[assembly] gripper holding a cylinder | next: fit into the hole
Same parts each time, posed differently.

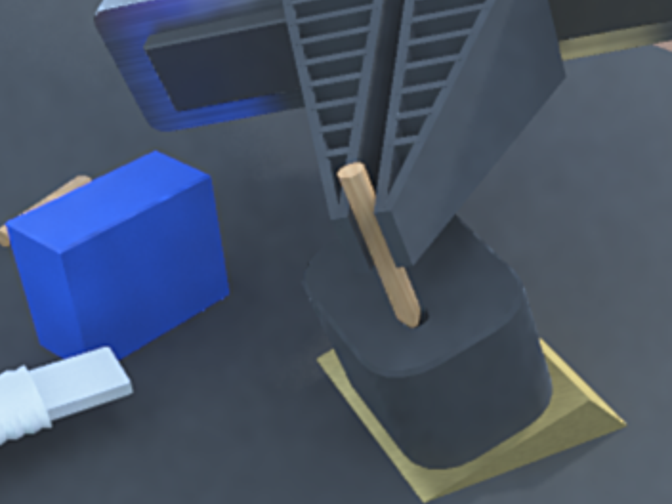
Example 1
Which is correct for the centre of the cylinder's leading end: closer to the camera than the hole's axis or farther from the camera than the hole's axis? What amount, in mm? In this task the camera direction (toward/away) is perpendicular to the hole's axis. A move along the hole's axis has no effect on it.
5 mm closer
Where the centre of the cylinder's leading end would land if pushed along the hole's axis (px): (416, 333)
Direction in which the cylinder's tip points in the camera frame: [0.28, 0.72, 0.63]

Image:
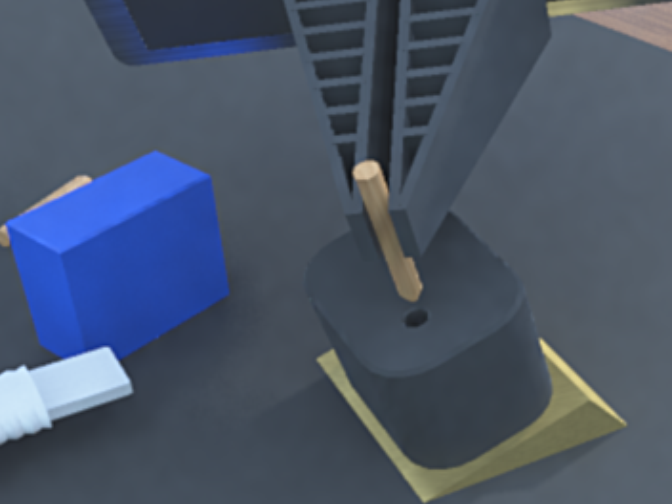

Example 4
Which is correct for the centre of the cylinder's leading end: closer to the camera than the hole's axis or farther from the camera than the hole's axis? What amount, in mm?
5 mm farther
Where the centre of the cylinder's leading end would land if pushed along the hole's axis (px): (414, 300)
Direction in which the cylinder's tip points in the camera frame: [0.20, 0.56, 0.81]

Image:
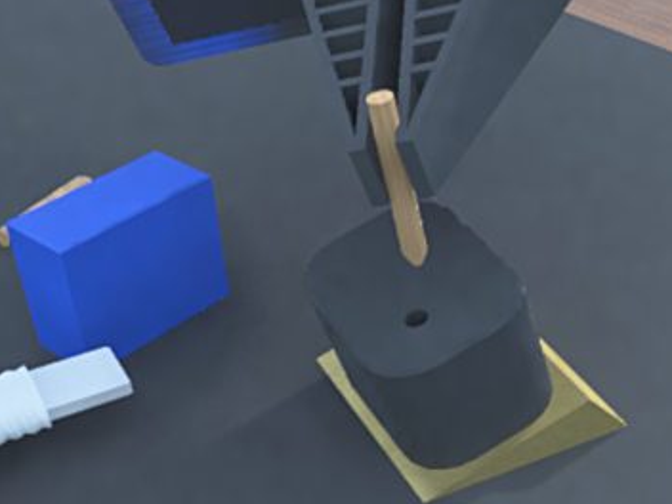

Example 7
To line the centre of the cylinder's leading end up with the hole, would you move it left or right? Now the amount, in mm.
4 mm left

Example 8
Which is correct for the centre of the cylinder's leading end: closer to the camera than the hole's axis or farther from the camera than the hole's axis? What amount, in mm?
1 mm farther
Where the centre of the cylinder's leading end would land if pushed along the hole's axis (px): (434, 306)
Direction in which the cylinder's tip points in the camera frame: [0.15, 0.72, 0.67]

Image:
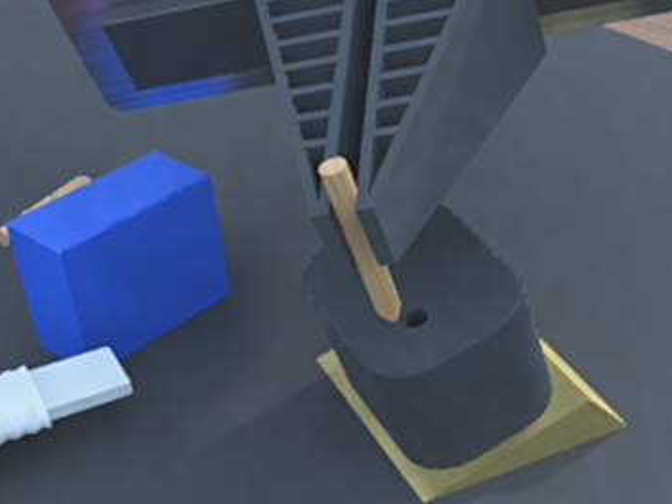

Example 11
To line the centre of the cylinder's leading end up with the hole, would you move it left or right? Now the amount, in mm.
4 mm right

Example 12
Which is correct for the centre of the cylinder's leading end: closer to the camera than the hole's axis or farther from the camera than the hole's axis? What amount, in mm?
10 mm closer
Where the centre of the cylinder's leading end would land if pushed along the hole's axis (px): (408, 355)
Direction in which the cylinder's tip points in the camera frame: [0.24, 0.65, 0.72]

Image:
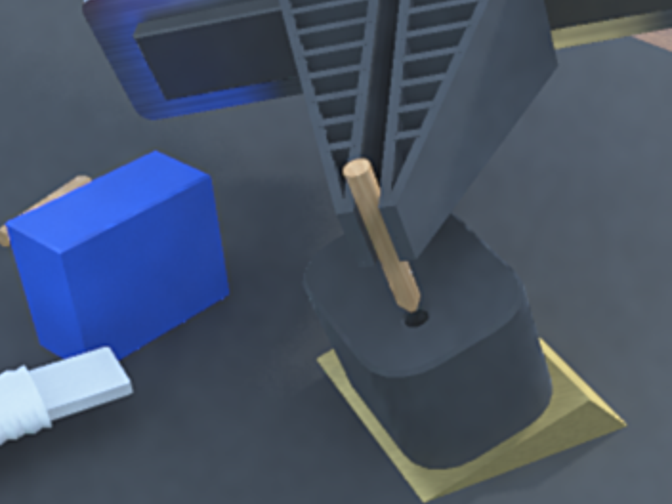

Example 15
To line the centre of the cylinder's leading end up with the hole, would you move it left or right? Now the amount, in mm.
0 mm

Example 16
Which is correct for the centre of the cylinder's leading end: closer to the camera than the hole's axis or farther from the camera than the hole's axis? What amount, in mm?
0 mm
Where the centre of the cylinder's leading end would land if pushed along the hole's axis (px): (415, 317)
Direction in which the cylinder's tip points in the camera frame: [0.24, 0.63, 0.74]

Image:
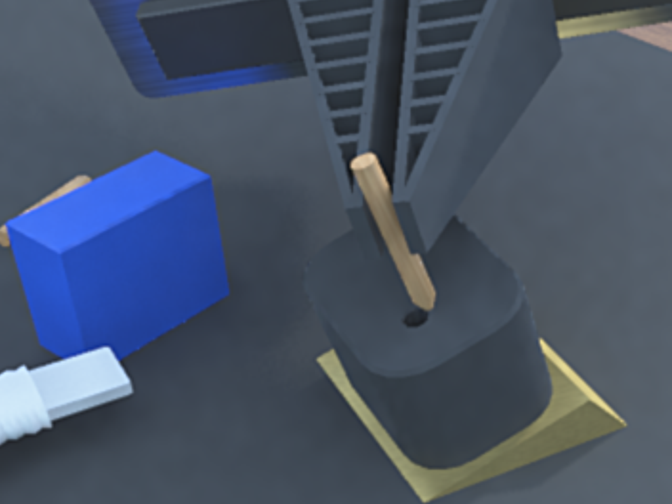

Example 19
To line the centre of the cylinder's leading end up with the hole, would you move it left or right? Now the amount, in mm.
3 mm left

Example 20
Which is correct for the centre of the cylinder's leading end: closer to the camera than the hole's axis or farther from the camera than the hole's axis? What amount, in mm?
1 mm farther
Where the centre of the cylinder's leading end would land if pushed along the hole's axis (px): (429, 308)
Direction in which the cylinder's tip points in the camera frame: [0.31, 0.68, 0.66]

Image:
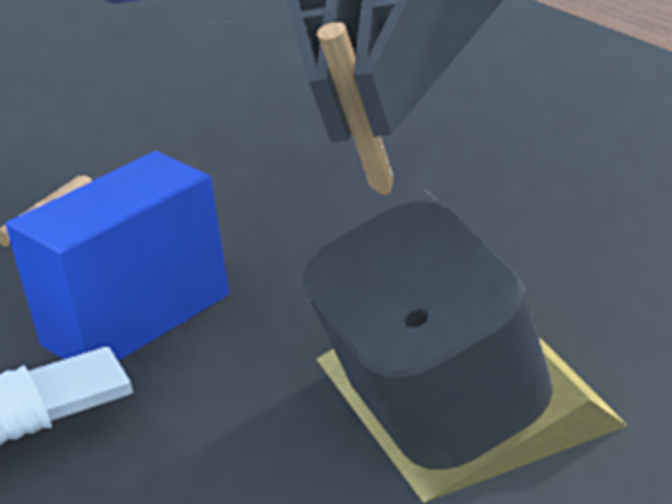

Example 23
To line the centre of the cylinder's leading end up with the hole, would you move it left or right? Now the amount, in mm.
3 mm left

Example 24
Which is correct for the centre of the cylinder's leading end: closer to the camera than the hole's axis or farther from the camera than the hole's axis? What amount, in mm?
9 mm farther
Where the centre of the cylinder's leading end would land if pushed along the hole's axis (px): (420, 284)
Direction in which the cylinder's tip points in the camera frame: [0.20, 0.62, 0.76]

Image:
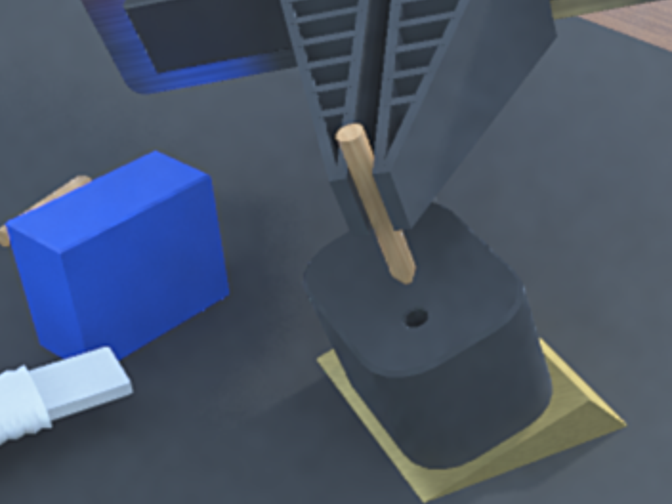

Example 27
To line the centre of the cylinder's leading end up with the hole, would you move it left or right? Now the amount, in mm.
1 mm left

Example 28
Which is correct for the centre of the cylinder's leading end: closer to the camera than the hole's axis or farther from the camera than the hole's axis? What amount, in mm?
0 mm
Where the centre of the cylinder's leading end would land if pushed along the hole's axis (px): (421, 316)
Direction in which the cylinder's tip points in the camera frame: [0.24, 0.63, 0.74]
